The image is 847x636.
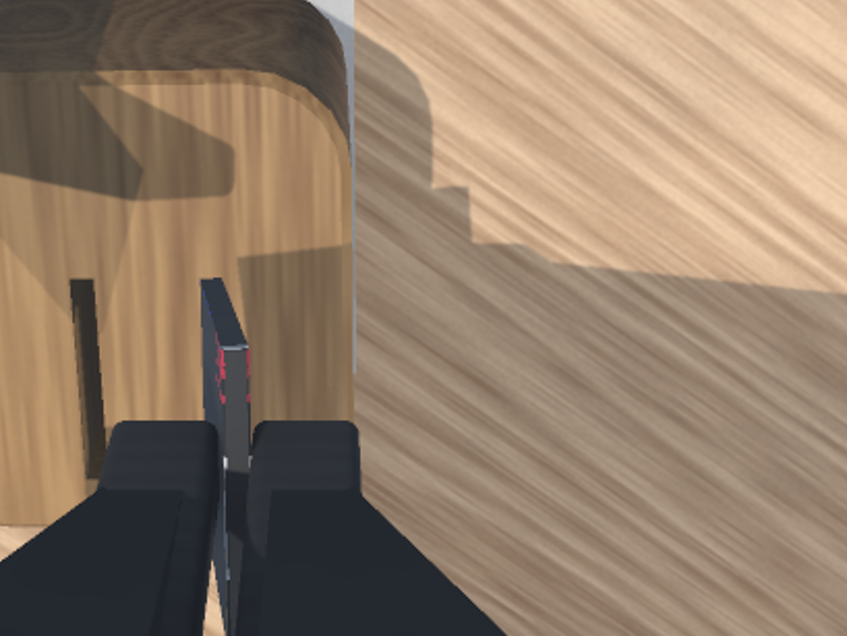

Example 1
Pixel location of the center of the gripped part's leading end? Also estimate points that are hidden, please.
(213, 399)
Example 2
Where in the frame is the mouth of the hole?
(89, 381)
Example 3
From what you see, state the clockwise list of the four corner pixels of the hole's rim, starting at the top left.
(69, 278), (93, 278), (109, 479), (85, 479)
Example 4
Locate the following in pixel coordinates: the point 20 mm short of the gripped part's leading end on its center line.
(227, 458)
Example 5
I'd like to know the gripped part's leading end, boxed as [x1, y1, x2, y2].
[200, 277, 227, 519]
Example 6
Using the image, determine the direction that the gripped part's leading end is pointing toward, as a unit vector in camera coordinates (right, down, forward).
[-0.14, -0.08, 0.99]
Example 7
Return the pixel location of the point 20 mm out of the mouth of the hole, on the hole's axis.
(56, 485)
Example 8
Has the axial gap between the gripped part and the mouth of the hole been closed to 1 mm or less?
no
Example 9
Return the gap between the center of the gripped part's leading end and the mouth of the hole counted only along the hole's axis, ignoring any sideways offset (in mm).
12.7
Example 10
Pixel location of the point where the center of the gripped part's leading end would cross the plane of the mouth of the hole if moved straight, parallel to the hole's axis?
(222, 338)
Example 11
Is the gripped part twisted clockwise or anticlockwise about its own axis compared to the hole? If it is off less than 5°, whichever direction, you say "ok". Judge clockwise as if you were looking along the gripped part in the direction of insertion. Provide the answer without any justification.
ok
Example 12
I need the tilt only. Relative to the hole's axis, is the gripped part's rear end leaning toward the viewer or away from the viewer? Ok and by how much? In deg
17° toward
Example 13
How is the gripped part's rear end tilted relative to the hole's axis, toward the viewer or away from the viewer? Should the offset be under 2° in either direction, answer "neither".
toward
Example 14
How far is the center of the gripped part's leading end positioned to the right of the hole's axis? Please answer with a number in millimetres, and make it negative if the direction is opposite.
12.8
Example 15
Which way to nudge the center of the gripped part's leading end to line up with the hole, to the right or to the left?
left
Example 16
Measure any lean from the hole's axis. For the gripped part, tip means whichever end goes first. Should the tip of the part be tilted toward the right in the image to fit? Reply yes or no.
yes
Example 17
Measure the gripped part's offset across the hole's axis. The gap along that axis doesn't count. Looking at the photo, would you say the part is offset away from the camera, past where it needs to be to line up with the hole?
No
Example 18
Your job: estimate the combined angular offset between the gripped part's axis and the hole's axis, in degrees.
17
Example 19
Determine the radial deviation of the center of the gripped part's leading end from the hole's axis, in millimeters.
15.3
